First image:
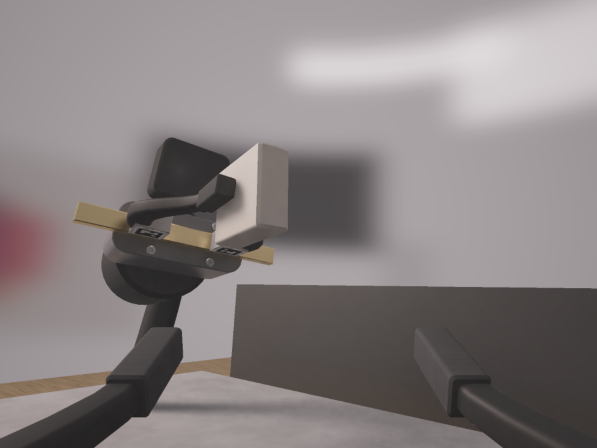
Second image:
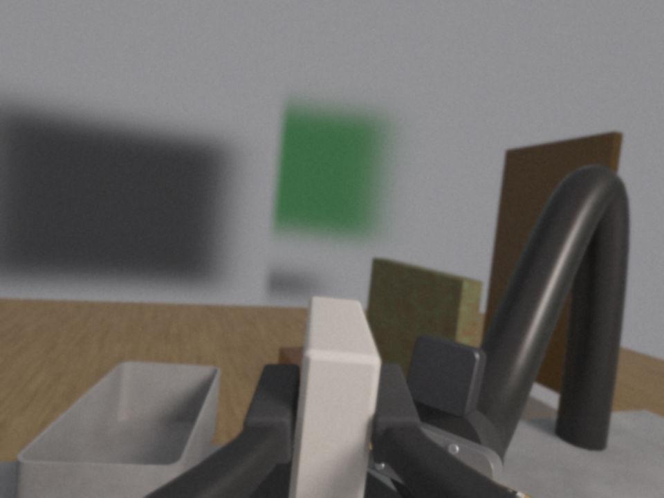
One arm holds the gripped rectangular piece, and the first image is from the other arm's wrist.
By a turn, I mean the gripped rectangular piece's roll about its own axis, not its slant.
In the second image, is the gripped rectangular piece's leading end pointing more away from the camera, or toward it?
away
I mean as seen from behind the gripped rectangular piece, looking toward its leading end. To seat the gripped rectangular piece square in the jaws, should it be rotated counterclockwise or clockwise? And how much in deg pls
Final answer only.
counterclockwise, 6°
